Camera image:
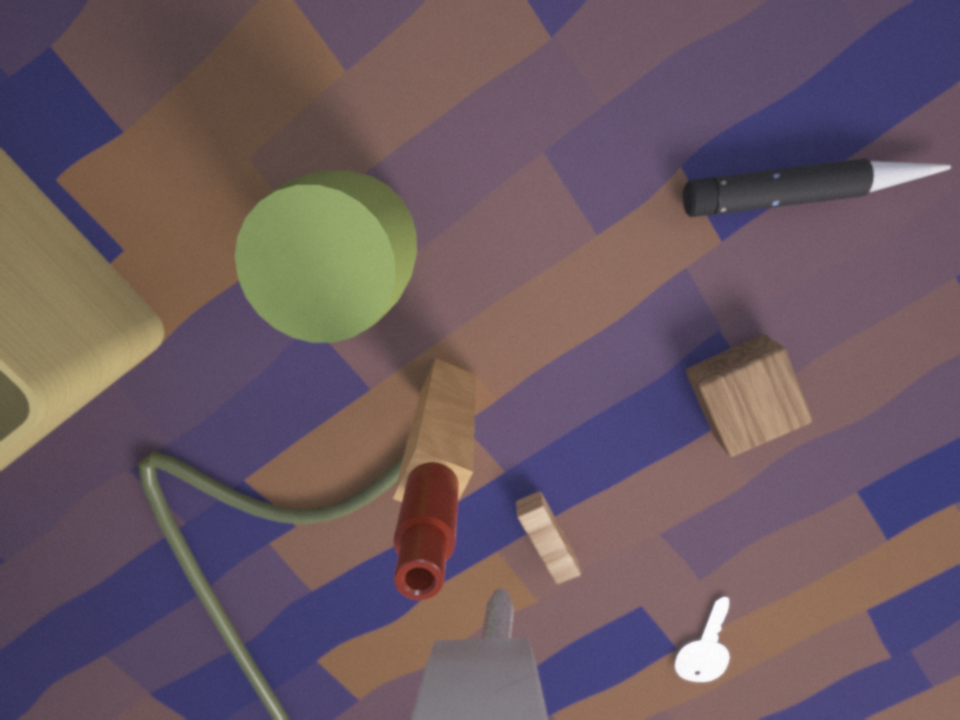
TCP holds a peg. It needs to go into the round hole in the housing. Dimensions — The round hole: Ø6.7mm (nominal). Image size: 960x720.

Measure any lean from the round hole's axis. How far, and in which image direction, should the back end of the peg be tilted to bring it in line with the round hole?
7° to the right
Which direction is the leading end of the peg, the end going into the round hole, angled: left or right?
right
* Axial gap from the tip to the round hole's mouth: 7.6 mm
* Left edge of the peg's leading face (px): (493, 592)
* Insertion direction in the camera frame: [0.00, -0.34, 0.94]
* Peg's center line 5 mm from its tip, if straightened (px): (502, 610)
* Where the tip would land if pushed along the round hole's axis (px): (500, 570)
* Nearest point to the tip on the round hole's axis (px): (415, 604)
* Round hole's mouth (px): (418, 581)
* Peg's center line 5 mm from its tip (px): (499, 613)
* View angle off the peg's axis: 51°
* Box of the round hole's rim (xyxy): [404, 569, 433, 592]
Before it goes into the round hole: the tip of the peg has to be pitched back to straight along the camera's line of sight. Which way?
Away from the lens
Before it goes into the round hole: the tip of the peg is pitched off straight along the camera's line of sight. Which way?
Toward the lens
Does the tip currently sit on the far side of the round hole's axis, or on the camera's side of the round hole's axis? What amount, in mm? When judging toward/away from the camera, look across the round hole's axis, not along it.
4.1 mm to the camera's side
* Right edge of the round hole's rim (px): (433, 581)
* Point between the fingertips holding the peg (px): (483, 664)
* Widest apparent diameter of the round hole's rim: 29 px
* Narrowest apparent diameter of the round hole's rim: 23 px
